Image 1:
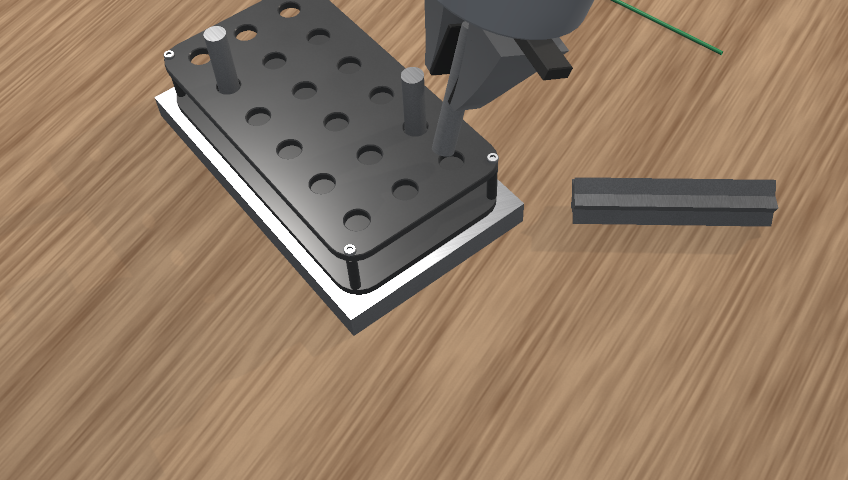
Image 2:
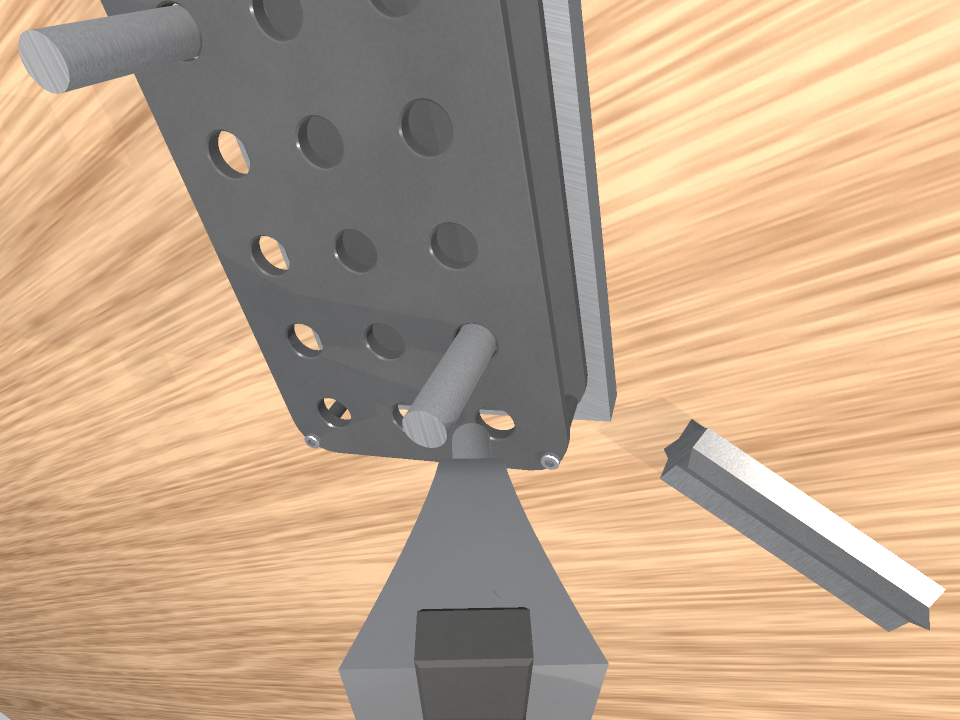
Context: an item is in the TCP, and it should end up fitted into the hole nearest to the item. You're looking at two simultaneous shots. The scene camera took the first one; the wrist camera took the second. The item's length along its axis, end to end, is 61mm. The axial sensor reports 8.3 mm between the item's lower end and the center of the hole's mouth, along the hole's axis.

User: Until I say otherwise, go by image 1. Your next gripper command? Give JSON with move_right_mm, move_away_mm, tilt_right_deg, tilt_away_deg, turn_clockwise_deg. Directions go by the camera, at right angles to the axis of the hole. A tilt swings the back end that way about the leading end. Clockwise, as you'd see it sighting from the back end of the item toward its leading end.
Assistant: {"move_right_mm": 3.8, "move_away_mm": 1.3, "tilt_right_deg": -14, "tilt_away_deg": -20, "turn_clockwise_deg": 0}

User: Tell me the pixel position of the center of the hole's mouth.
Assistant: [451, 160]

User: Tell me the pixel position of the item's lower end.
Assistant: [442, 150]

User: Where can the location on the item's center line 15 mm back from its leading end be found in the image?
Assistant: [450, 121]

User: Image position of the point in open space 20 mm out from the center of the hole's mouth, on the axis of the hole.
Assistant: [450, 130]

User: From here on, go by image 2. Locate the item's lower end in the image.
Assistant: [471, 439]

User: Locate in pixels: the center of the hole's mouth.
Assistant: [494, 424]

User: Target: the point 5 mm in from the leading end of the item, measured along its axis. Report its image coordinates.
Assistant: [471, 449]

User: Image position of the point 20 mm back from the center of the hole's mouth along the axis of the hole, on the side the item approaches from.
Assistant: [470, 474]

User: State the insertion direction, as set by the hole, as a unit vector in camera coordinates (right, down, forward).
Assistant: [0.32, -0.56, 0.76]

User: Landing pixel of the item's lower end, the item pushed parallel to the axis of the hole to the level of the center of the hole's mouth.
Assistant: [480, 419]

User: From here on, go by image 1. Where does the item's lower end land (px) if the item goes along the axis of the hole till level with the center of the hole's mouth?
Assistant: [443, 162]

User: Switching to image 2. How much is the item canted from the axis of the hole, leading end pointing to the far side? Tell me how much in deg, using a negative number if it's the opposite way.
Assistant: 18.0
